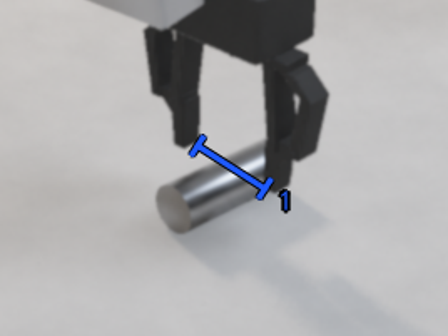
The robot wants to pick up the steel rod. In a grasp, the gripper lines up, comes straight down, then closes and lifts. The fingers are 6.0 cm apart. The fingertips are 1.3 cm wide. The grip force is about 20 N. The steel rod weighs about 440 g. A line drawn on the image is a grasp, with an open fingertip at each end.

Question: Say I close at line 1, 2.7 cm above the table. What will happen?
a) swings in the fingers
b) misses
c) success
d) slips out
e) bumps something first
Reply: d
